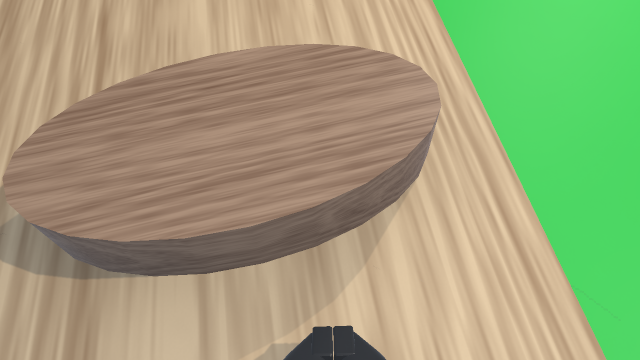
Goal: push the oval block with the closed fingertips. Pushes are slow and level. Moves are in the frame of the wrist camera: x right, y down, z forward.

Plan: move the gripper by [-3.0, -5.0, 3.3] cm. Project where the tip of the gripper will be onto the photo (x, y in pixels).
[251, 182]

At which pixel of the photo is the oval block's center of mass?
[238, 153]

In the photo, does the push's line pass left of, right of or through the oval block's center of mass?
Through it

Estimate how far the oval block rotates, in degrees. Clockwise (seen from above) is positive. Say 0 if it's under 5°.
0
